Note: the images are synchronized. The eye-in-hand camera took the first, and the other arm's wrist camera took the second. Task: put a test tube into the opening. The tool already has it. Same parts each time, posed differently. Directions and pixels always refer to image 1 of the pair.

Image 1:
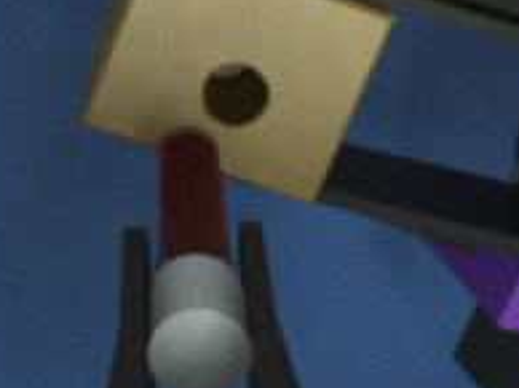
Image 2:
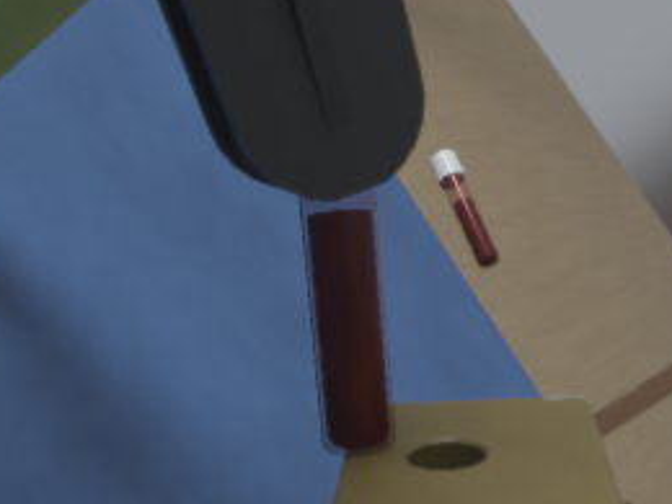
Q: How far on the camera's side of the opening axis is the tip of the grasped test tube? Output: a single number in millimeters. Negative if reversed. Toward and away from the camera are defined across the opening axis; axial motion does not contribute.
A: -8.1
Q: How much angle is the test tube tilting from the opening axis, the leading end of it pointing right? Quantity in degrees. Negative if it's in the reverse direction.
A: 1.2
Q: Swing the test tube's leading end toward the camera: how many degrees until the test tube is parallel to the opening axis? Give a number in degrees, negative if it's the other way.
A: -1.2
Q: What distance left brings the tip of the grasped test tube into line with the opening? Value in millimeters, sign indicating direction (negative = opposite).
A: -9.0
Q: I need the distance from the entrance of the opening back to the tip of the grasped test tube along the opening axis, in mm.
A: 0.3 mm

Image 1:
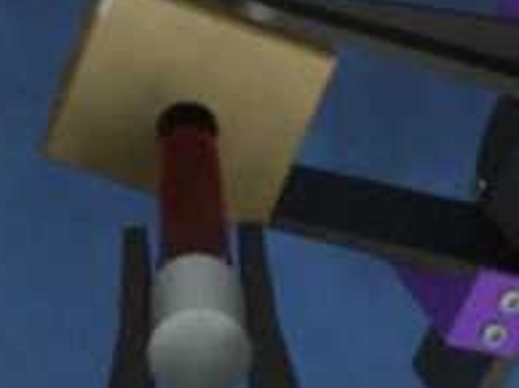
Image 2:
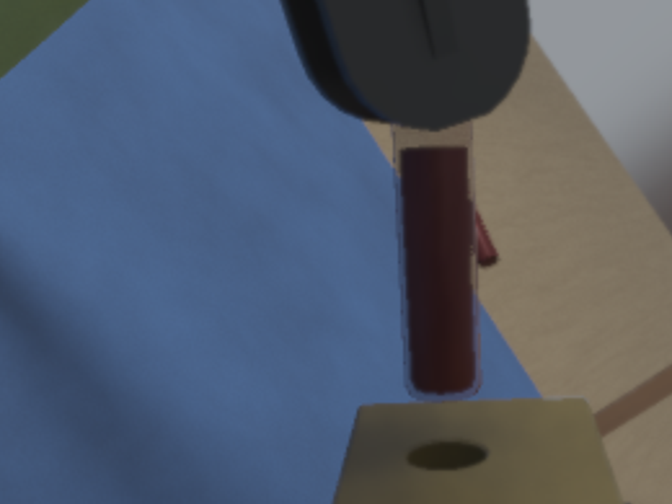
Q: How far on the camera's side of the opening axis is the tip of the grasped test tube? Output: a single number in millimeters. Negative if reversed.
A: 0.0
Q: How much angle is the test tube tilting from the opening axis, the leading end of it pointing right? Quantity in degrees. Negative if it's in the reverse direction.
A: 0.0
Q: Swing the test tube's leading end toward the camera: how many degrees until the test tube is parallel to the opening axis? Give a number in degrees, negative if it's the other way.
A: 0.0
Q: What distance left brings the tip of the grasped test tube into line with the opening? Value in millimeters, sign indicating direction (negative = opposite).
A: 0.0
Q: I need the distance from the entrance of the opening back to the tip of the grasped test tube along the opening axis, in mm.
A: 8.5 mm

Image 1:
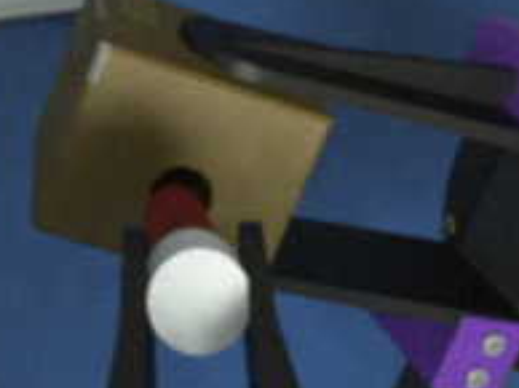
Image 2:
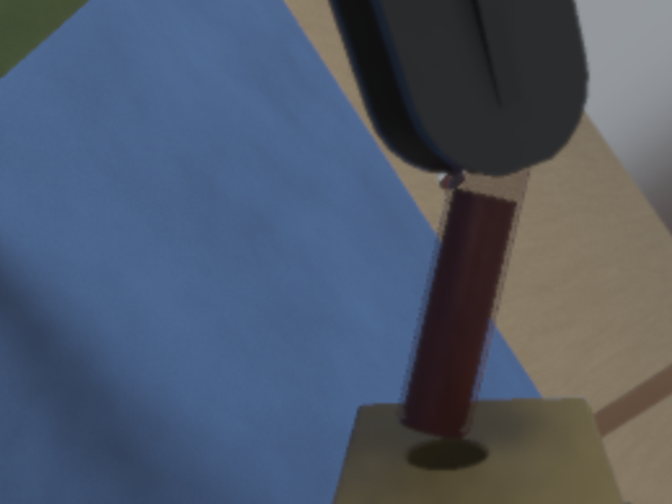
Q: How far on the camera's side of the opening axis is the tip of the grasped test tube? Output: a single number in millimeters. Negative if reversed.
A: -1.0
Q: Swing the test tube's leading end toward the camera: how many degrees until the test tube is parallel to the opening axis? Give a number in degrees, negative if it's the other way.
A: 17.2
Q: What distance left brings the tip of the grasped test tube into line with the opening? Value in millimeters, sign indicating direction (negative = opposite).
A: -1.7
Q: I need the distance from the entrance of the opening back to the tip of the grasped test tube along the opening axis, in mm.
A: 3.2 mm
